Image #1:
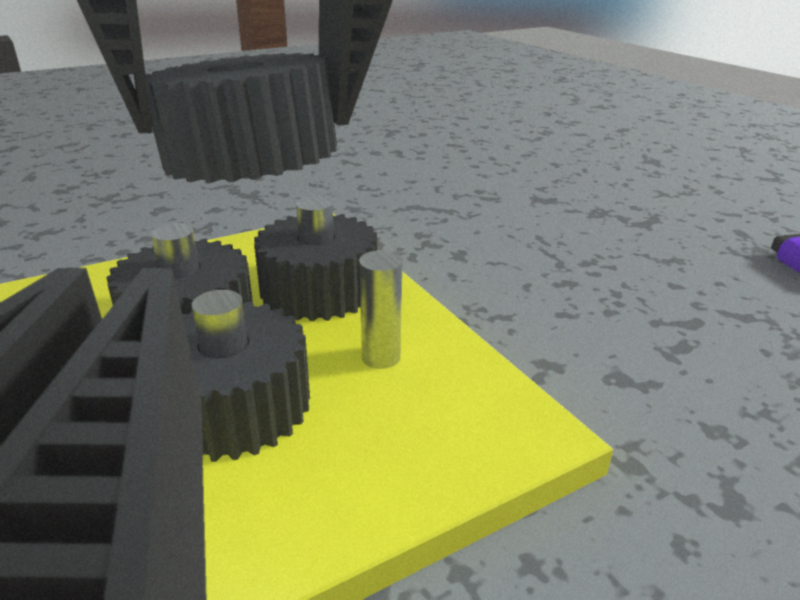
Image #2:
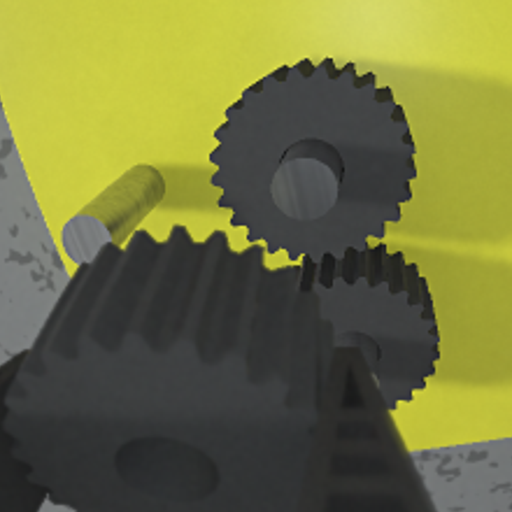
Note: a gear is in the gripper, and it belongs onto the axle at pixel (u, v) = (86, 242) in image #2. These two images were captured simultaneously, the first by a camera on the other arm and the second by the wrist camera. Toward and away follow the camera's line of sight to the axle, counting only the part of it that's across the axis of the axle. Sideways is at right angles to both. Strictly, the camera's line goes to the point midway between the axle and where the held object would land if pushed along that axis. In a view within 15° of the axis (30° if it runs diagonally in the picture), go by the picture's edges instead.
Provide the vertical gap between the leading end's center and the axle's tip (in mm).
31.7

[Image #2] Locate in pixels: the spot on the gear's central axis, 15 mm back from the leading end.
(174, 433)

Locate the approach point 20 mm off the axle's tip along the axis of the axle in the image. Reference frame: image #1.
(381, 193)

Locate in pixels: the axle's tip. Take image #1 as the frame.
(381, 260)

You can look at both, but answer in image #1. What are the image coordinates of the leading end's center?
(252, 156)

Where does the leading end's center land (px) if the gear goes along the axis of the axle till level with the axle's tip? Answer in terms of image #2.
(235, 257)

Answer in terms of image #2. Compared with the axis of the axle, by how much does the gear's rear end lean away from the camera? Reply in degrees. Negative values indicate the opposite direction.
1

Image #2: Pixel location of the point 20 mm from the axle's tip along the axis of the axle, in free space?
(40, 291)

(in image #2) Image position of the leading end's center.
(192, 355)

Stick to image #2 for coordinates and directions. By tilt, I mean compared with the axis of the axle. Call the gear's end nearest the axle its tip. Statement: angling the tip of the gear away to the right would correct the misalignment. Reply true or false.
true

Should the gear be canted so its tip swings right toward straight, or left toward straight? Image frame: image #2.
Right

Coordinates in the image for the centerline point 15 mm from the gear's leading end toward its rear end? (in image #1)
(240, 93)

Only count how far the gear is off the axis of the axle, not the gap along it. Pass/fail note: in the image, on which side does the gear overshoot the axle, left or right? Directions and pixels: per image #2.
Right

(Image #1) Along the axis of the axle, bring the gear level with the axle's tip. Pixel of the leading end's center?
(264, 268)

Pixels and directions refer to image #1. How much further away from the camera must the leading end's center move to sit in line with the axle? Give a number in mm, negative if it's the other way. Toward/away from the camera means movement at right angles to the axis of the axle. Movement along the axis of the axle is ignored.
1.8
